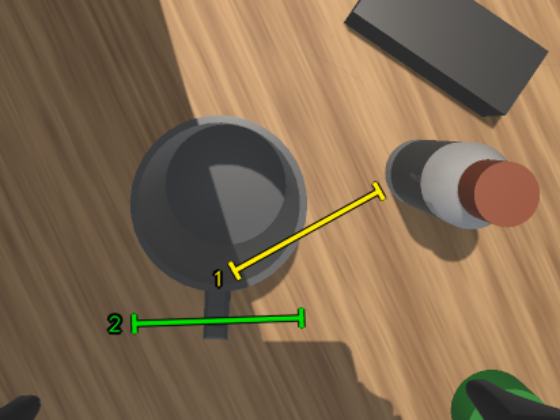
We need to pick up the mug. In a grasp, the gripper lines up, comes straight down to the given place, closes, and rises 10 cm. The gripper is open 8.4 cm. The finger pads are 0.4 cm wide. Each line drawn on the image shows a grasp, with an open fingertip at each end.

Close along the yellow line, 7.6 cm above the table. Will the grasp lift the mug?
No.
